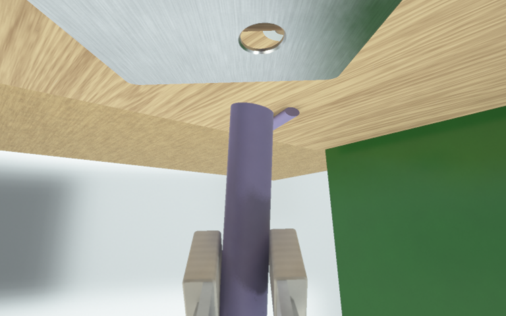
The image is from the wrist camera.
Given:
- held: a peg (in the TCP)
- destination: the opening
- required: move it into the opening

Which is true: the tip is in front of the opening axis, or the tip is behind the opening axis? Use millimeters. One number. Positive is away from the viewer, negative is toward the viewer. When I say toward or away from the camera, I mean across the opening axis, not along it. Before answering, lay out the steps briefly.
Tip at (252, 110), opening at (262, 40)
Gap along the axis ≈ 26.8 mm
Pushed straight in, it lands at (250, 35)
Its miss has a component of 4.9 px toward the viewer
Scale that way ≈ 1.19 px/mm
Offset = 4.9 / 1.19 = 4.1 mm
So: -4.1

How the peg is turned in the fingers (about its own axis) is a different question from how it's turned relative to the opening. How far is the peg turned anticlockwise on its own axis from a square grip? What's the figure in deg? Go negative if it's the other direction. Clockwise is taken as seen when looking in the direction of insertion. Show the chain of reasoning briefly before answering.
Across its tip, its midline runs from (235, 111) to (270, 109)
Square in the fingers, that would run from (234, 109) to (271, 111)
So it's rolled about 22° anticlockwise
So: +22

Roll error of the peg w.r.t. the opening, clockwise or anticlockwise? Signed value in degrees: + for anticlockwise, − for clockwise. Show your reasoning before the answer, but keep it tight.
Across its tip, its midline runs from (235, 111) to (270, 109)
Matched to the opening, that would run from (234, 109) to (271, 111)
So it's rolled about 22° anticlockwise
So: +22

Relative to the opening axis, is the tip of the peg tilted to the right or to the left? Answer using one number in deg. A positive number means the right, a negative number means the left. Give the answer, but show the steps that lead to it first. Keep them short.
Tip at (252, 110)
50 mm back along its center line: (245, 270)
If it were straight, that would be at (257, 269)
The difference has a component of 11.7 px to the left
At about 3.27 px/mm, that's 11.7 / 3.27 = 3.6 mm
Its tail end leans asin(3.6 / 50) = 4° that way, so its tip points to the right
So: +4

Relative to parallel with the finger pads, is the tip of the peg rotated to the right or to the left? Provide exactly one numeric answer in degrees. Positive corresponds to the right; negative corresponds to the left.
+4
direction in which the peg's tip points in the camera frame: [0.05, -0.98, 0.21]
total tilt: 4°
